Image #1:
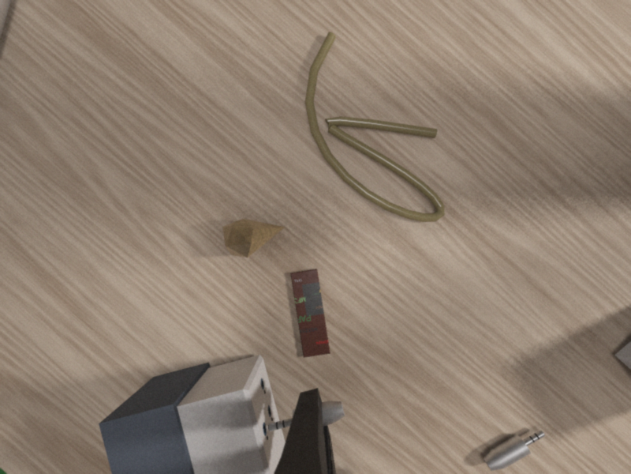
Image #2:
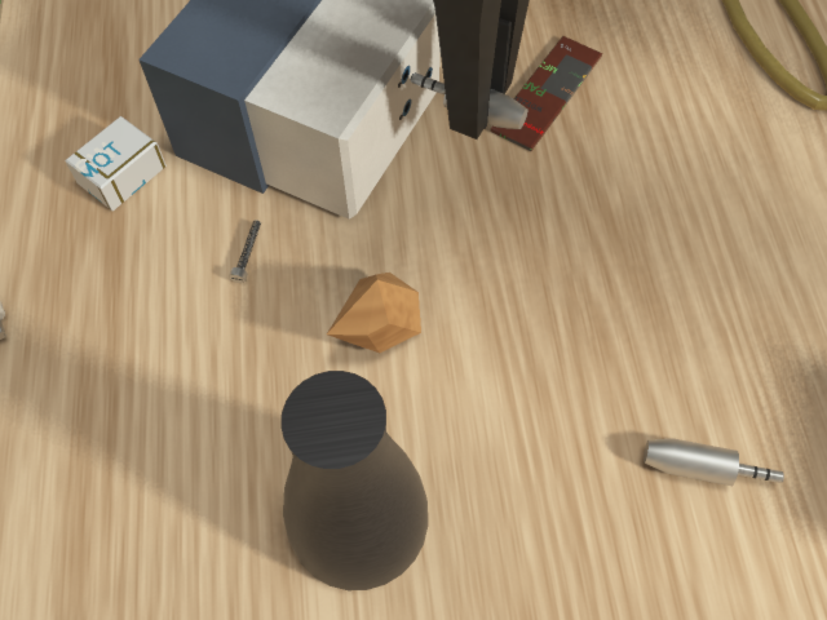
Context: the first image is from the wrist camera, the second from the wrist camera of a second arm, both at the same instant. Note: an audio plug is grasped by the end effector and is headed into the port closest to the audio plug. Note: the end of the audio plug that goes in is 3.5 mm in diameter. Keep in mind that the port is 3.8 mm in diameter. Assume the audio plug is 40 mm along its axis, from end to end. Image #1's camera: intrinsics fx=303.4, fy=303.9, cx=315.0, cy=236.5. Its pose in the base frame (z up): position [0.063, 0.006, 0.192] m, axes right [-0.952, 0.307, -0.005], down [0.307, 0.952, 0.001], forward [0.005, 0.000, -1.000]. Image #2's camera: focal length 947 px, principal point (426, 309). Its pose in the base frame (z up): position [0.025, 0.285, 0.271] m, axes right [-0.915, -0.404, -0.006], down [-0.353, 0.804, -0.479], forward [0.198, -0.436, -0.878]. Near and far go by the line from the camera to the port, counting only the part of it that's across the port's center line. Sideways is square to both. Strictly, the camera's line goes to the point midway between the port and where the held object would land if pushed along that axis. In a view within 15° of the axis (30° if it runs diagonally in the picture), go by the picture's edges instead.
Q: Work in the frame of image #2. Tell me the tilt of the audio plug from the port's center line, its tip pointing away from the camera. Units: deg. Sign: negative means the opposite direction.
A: 0.4
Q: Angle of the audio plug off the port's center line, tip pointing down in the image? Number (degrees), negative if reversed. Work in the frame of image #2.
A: 0.3
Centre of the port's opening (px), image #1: (264, 429)
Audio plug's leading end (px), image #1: (268, 427)
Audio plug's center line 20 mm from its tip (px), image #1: (306, 418)
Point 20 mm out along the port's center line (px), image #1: (302, 419)
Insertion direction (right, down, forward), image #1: [-0.97, 0.25, 0.01]
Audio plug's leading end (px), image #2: (412, 77)
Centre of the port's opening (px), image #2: (405, 74)
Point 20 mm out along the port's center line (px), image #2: (461, 96)
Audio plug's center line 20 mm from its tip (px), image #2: (467, 98)
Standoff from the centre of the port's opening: 2.3 mm
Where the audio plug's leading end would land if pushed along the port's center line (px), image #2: (406, 74)
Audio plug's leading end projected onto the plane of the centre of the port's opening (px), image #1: (264, 428)
